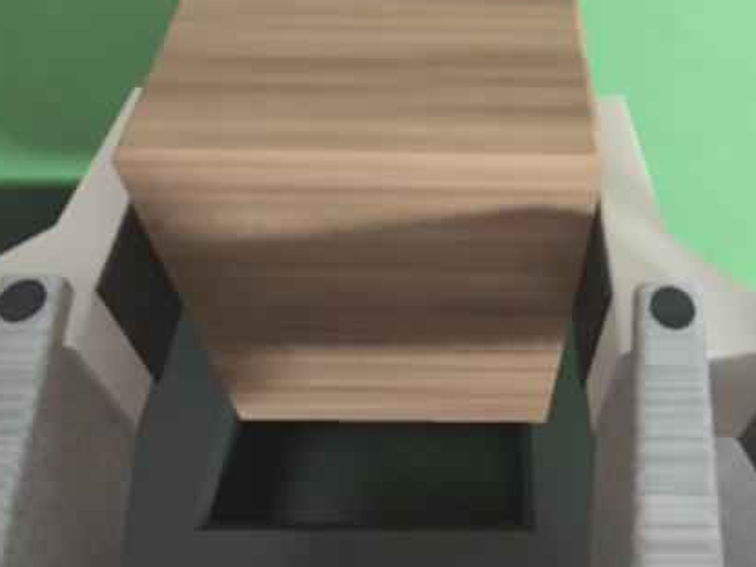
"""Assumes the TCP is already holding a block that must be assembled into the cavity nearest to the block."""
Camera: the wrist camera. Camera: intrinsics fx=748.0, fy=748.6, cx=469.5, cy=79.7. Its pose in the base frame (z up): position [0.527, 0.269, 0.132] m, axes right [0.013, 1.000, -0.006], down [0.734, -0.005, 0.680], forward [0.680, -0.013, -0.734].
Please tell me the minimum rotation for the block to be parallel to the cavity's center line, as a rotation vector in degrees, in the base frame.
[0, -2, 2]
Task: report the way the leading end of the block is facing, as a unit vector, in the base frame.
[1.00, -0.03, -0.04]
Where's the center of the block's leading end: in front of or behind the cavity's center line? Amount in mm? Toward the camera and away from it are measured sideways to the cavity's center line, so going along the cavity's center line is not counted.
behind, 3 mm
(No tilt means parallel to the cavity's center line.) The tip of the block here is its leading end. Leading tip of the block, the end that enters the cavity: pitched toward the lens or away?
Away
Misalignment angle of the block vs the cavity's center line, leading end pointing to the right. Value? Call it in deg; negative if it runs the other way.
-1
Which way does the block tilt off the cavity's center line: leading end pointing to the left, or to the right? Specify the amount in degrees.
left, 1°
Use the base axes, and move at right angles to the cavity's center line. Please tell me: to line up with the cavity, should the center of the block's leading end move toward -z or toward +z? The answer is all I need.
+z
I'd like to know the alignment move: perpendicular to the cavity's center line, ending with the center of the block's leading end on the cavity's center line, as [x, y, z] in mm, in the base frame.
[0.0, -6.7, 4.6]
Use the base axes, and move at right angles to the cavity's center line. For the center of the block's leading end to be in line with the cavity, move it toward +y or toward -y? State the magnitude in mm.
-y, 7 mm
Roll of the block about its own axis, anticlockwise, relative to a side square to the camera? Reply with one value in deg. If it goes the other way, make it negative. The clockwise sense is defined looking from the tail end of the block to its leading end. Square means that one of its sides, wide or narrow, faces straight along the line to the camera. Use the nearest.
-9
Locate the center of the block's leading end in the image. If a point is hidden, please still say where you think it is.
[400, 331]
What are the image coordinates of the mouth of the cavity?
[375, 410]
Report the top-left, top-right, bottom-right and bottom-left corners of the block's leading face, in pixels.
[280, 257], [529, 260], [539, 418], [248, 415]
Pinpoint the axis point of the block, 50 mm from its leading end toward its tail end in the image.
[384, 169]
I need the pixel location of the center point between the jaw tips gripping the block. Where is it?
[384, 146]
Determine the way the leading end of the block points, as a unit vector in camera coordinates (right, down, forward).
[-0.02, 0.71, 0.71]
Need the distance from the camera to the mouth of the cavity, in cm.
17.2 cm
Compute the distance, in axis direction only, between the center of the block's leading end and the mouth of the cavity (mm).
24 mm
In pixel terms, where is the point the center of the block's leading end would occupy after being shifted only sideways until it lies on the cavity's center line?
[362, 354]
